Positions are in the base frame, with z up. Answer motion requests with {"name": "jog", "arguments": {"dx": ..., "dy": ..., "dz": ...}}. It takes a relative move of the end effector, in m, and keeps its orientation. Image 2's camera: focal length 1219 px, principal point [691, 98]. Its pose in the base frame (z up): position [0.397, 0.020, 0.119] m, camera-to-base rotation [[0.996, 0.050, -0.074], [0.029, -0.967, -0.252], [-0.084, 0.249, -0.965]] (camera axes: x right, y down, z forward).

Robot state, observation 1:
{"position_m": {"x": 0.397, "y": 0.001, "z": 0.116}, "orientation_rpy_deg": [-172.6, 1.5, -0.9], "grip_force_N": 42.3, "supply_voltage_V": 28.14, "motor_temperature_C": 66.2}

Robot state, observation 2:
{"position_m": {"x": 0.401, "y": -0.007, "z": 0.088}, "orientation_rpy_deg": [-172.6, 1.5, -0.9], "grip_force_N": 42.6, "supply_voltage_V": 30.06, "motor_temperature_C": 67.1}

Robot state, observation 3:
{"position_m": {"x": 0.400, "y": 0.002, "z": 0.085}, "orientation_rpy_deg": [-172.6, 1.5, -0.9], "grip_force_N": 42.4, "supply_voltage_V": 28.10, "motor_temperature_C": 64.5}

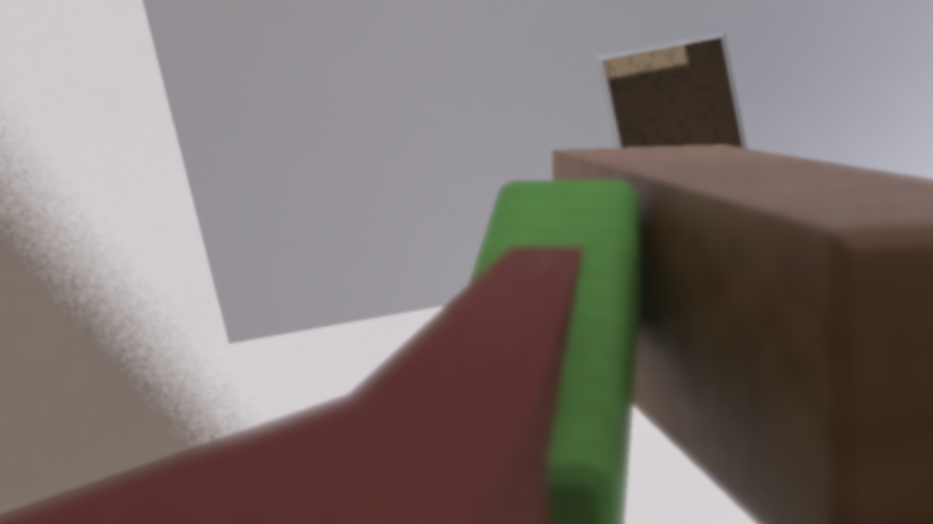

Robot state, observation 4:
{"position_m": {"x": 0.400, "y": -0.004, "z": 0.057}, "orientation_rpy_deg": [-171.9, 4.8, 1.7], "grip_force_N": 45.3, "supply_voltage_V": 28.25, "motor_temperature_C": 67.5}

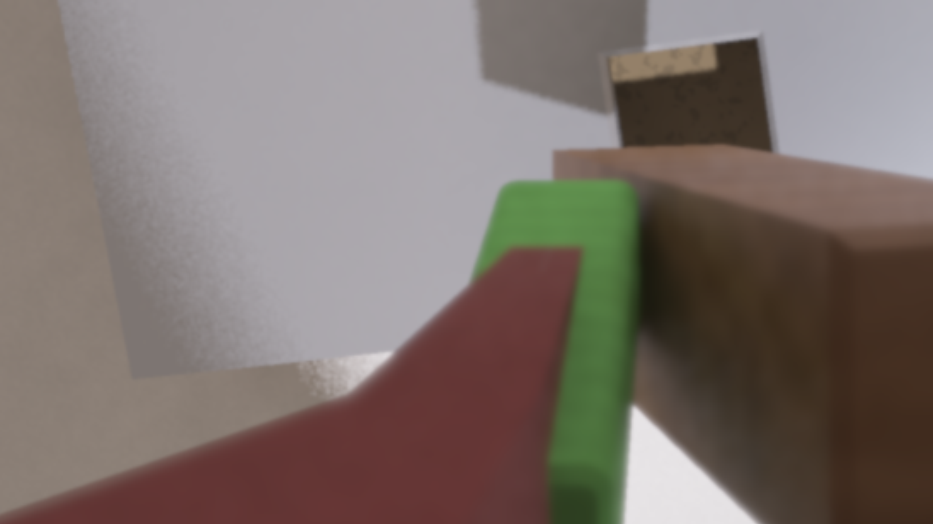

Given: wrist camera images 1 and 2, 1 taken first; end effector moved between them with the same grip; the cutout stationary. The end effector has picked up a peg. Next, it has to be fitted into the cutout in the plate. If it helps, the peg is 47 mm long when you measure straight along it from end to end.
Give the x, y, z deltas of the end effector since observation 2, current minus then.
{"x": -0.001, "y": 0.003, "z": -0.031}
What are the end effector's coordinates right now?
{"x": 0.400, "y": -0.004, "z": 0.057}
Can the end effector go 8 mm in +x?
{"name": "jog", "arguments": {"dx": 0.008, "dy": 0.000, "dz": 0.000}}
